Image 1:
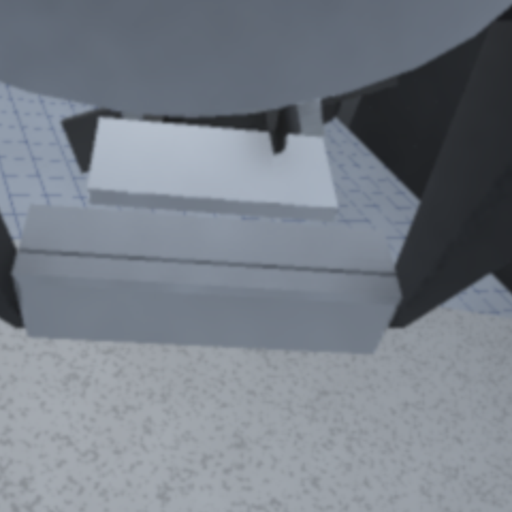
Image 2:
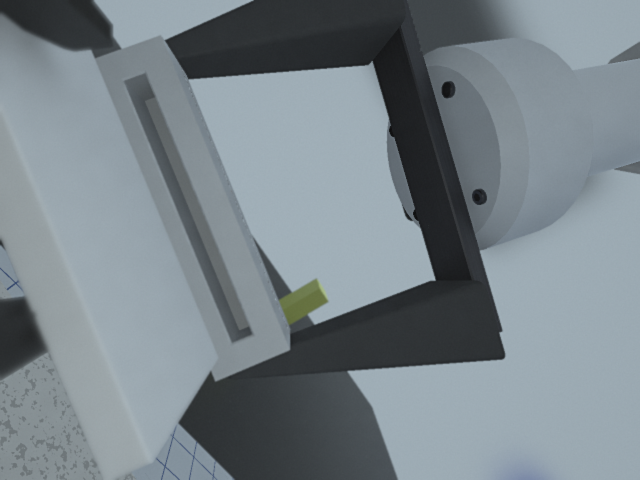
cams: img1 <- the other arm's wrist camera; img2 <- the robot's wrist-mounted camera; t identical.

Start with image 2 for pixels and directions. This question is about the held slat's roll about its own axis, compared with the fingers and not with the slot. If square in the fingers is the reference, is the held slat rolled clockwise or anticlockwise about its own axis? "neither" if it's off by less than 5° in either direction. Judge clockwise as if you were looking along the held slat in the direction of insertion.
Anticlockwise
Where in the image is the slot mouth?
(188, 209)
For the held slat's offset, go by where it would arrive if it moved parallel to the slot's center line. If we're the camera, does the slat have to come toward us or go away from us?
toward us
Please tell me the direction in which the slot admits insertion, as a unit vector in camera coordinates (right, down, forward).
[-0.07, 0.00, 1.00]
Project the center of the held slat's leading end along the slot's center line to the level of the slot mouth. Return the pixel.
(172, 205)
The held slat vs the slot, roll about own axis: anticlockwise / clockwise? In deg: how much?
0.0°
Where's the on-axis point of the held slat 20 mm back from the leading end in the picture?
(77, 176)
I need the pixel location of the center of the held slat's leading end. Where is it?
(136, 194)
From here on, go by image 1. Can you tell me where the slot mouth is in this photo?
(208, 249)
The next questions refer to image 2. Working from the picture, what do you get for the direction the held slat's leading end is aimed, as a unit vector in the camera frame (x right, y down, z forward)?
[-0.07, 0.00, 1.00]
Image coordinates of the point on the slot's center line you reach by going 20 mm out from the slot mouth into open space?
(160, 200)
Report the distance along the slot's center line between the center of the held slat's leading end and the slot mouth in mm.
22 mm
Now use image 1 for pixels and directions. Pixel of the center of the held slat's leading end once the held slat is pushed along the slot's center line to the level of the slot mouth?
(216, 260)
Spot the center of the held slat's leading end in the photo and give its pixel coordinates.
(214, 206)
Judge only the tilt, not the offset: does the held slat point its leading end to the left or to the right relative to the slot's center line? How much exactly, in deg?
0.2° left
